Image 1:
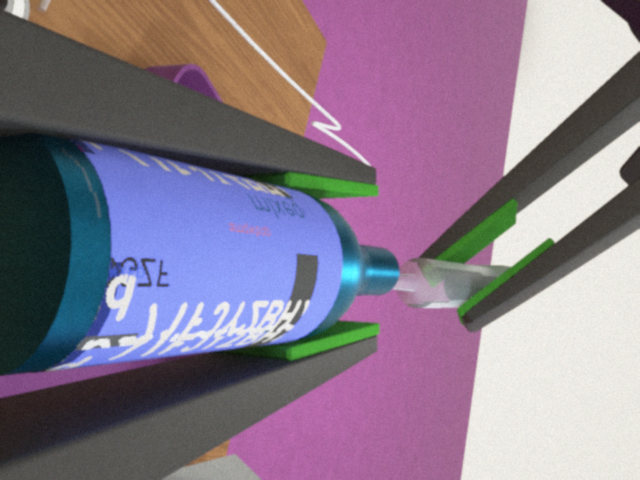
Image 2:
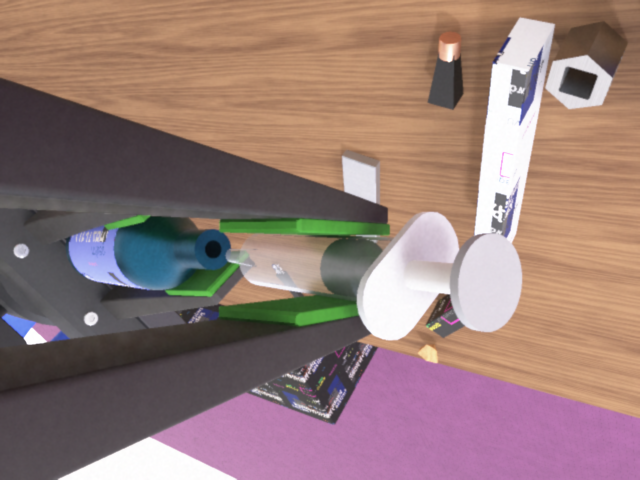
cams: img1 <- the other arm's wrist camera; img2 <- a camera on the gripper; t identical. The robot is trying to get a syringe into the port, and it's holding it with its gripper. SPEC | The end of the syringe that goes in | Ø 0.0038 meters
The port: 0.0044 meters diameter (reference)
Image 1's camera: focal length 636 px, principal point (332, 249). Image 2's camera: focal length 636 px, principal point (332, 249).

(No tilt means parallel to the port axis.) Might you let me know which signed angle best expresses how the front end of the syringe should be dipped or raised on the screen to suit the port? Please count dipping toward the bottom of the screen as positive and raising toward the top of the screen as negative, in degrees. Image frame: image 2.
+1.8°

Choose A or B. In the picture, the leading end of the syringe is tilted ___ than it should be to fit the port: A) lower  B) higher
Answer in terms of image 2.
B

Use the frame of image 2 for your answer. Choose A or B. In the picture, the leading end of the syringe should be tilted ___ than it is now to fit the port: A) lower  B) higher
A

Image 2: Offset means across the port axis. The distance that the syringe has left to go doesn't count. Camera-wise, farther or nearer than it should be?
Farther

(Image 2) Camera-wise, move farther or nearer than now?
Nearer

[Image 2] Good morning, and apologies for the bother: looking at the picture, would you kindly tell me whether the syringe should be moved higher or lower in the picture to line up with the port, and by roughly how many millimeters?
Higher, by 1 mm

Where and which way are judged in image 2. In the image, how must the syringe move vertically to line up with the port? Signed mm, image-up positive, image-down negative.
+1 mm

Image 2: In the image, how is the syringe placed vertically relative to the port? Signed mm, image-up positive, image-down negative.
-1 mm
